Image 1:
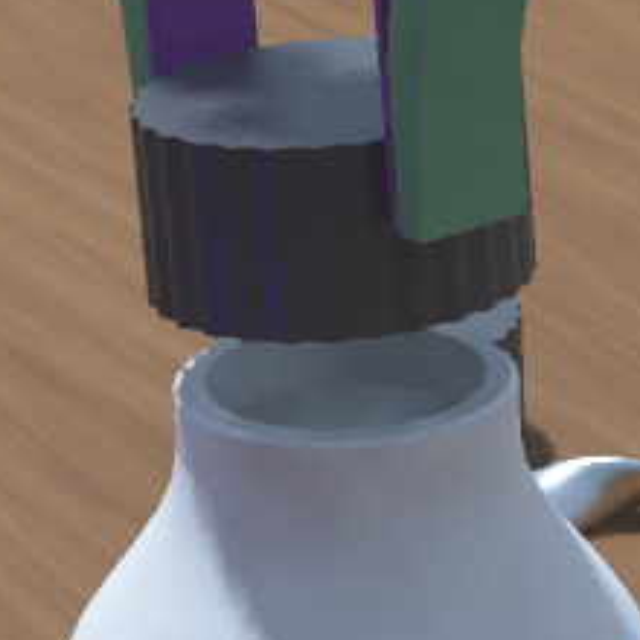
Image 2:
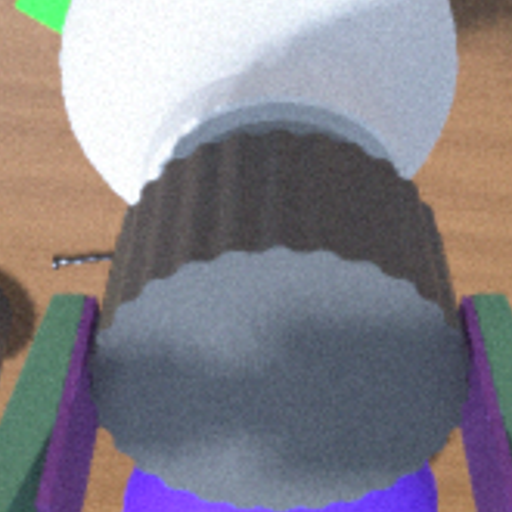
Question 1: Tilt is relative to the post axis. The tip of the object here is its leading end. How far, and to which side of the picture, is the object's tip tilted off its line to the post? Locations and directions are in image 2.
4° to the right
